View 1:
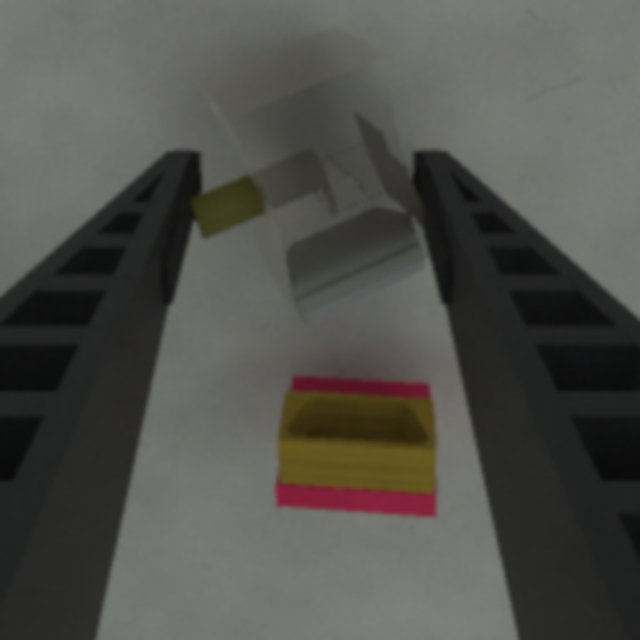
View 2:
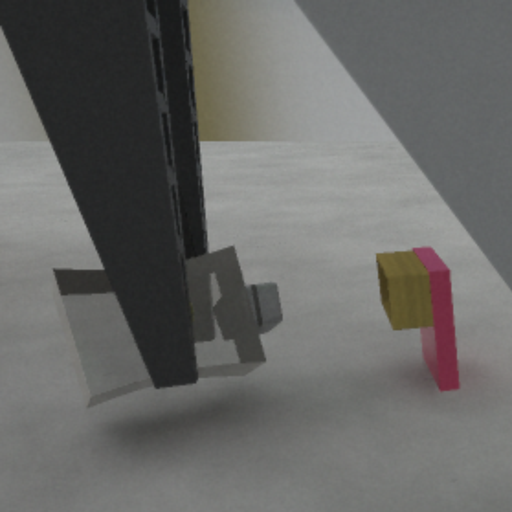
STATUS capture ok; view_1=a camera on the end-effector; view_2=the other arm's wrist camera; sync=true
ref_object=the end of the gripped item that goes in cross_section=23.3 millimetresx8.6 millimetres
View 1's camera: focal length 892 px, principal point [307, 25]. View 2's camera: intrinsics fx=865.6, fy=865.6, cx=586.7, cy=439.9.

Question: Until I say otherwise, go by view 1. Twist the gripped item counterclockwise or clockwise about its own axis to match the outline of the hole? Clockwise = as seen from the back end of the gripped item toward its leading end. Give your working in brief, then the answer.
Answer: Across its leading end, its midline runs from [300, 312] to [413, 259]
Matched to the hole, that would run from [298, 298] to [419, 272]
So it's rolled about 23° counterclockwise
Answer: Clockwise
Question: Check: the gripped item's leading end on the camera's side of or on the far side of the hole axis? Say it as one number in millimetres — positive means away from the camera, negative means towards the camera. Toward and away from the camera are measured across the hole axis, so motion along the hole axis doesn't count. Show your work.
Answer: View 1: leading end at [358, 285], hole at [357, 419]
View 2: leading end at [270, 309], hole at [384, 290]
Let g be the gap along the axis, d the offset away from view 1's camera, and s the offset to the right in view 1
s ≈ -0.4 mm
In view 1 it looks 21.1 mm out along the axis: 0.76 g + 0.65 d = 21.1
In view 2 it looks 1.9 mm across the axis (down is positive): 0.98 d - 0.22 s = 1.9
Solving: g = 26.2 mm, d = 1.8 mm
Answer: 1.8
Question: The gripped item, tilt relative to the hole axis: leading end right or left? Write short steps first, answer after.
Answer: Leading end at [358, 285]
30 mm back along its center line: [306, 130]
If it were straight, that would be at [361, 124]
The difference has a component of 54.2 px left
At about 6.13 px/mm, that's 54.2 / 6.13 = 8.8 mm
Its back end leans asin(8.8 / 30) = 17° that way, so its leading end points right
Answer: Right
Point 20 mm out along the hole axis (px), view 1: [359, 323]
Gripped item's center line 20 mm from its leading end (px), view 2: [179, 324]
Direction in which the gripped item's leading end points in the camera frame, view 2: [0.82, -0.25, 0.52]
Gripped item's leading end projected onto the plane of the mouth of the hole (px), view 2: [385, 298]
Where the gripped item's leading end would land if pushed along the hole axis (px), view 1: [355, 411]
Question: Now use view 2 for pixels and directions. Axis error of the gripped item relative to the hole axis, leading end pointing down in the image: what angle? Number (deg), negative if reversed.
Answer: -4
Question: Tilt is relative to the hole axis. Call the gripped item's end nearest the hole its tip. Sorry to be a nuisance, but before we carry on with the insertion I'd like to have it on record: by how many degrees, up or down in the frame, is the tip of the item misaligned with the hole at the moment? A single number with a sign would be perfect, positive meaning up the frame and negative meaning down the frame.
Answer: +4°
